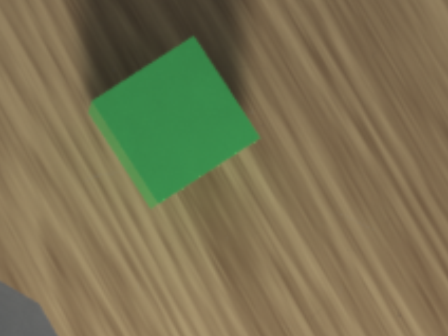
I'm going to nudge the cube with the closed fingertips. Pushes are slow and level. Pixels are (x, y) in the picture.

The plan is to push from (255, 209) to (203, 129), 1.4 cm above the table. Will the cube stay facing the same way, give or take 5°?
No.

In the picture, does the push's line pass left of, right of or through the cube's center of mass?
Right of it

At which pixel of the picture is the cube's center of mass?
(171, 124)

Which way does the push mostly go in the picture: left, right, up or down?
up
